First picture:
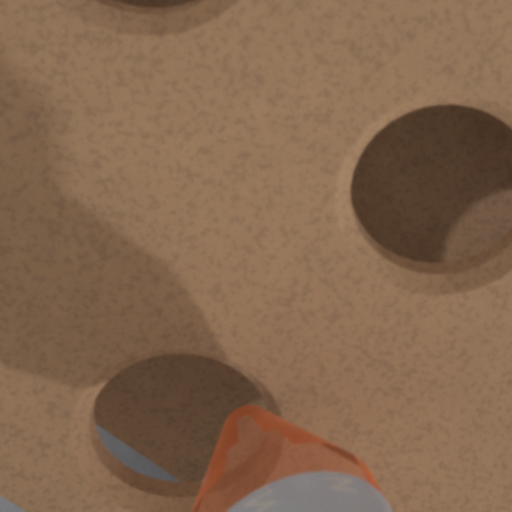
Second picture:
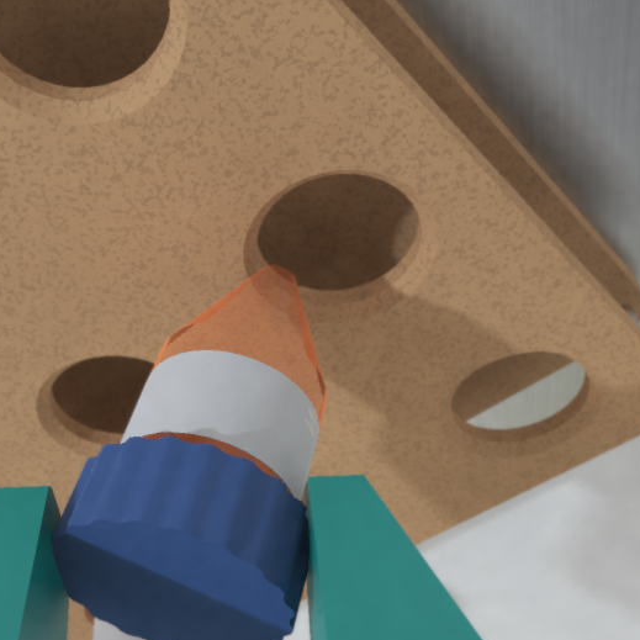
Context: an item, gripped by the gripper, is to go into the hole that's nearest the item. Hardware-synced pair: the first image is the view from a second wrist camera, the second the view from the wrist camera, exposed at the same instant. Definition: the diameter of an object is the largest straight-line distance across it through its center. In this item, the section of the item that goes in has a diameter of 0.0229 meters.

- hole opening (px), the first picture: x=178, y=437

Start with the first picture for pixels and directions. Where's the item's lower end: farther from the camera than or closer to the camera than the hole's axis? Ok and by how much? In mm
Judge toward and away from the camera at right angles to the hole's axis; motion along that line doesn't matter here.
4.9 mm closer

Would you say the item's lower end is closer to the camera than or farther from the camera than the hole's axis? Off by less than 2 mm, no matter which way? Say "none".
closer
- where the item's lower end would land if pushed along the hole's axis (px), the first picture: x=247, y=413
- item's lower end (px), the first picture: x=245, y=423
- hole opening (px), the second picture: x=340, y=252
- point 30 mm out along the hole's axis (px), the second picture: x=362, y=409

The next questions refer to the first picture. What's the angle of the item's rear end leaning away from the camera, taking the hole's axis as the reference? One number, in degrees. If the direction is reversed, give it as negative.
-4

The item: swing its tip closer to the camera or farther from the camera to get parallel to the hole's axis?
closer
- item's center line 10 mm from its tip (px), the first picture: x=263, y=470
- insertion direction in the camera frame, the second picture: [-0.03, -0.77, 0.64]

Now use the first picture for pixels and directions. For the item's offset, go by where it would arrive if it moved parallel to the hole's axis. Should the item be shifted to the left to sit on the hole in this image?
Yes

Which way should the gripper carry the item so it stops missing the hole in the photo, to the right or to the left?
It should carry it to the left.
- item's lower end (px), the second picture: x=276, y=280
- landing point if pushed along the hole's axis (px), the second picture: x=276, y=270
